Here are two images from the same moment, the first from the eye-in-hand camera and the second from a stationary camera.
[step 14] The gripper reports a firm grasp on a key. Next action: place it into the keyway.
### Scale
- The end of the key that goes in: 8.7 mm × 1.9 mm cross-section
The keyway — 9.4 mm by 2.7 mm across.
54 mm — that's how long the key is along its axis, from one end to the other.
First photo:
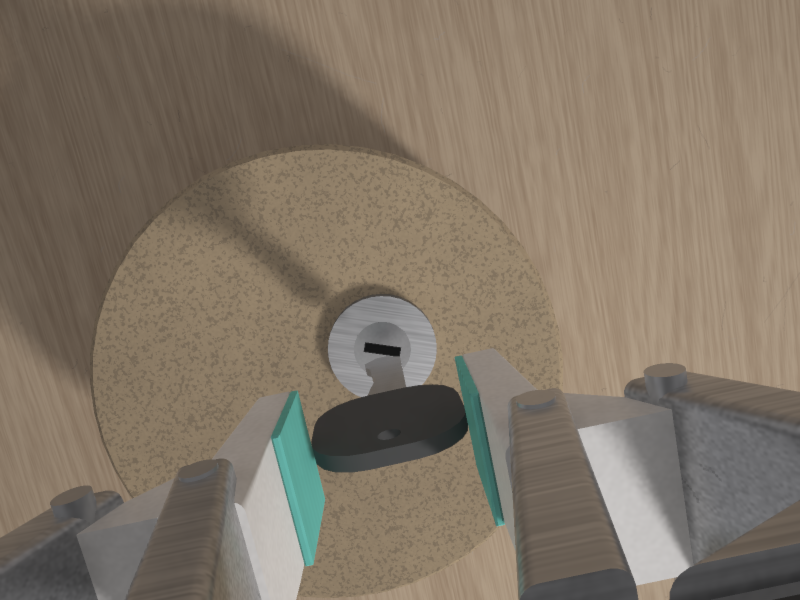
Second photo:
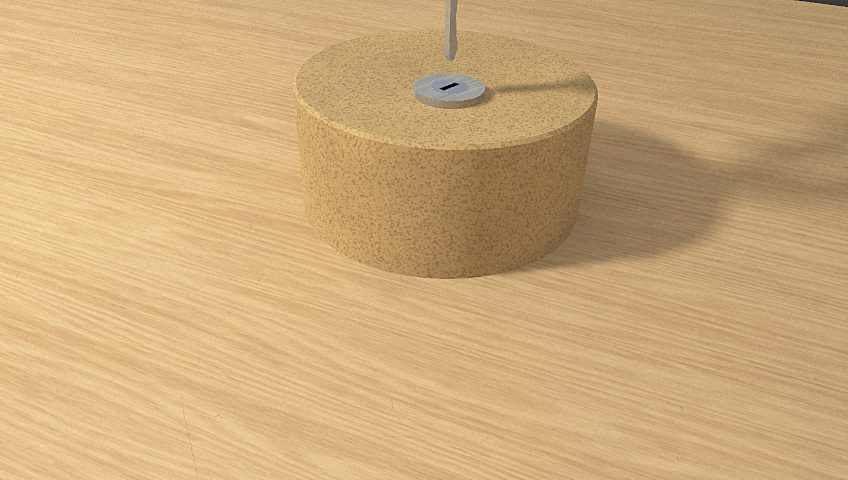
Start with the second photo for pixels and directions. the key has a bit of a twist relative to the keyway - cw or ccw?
ccw
